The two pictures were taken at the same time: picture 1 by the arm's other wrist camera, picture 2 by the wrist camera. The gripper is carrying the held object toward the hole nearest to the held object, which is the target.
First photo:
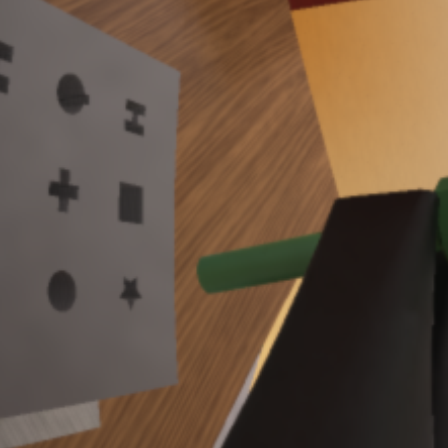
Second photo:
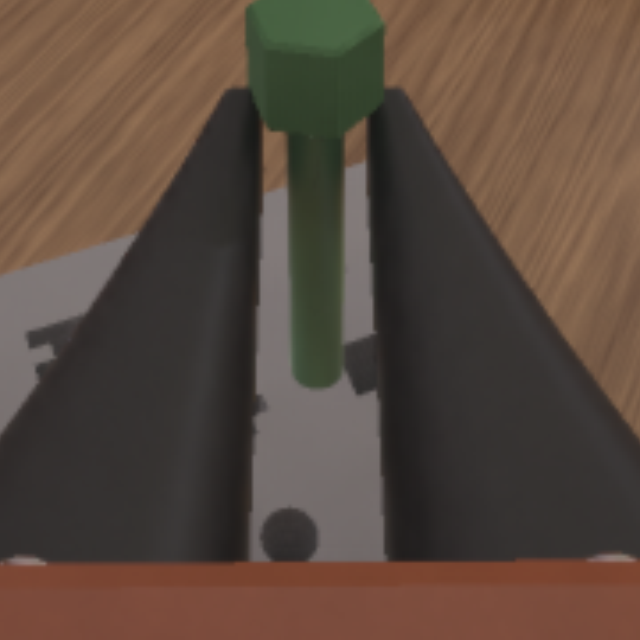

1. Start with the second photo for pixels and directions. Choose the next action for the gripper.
Tilt the held object's tail end 4° right and 8° to the near side, pivoting on its tip. Shift the held object 2 mm left and 4 mm to the near side. Then guide it straight in.
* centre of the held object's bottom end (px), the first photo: x=207, y=275
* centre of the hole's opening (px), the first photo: x=62, y=291
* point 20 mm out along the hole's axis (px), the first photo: x=153, y=293
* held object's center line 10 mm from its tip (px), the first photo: x=265, y=263
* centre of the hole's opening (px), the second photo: x=289, y=536
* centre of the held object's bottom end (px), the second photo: x=317, y=367
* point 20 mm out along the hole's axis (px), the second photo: x=296, y=442
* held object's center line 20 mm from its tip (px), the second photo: x=316, y=228
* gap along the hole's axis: 28 mm
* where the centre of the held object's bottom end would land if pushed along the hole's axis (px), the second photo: x=305, y=504
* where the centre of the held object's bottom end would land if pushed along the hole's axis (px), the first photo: x=75, y=274
